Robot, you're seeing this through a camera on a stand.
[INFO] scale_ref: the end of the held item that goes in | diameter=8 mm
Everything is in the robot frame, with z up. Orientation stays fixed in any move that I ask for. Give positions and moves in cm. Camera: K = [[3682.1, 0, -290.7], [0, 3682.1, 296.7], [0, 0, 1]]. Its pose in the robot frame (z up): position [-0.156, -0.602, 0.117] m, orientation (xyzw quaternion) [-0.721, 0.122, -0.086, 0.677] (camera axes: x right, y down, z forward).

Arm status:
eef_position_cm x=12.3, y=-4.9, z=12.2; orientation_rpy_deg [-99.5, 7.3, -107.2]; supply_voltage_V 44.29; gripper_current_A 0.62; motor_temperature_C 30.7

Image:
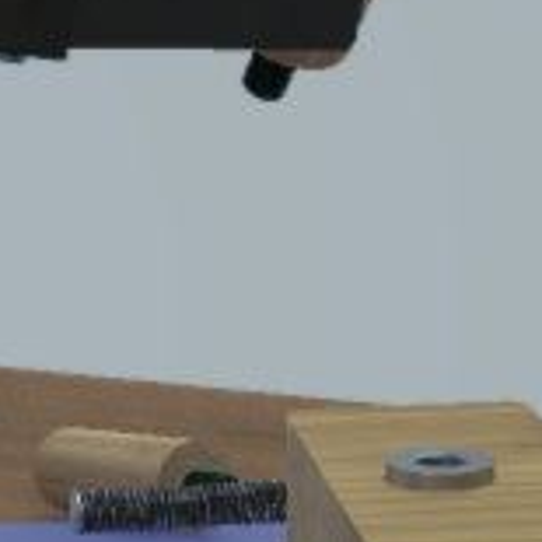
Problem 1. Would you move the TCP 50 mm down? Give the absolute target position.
x=12.3, y=-4.9, z=7.2
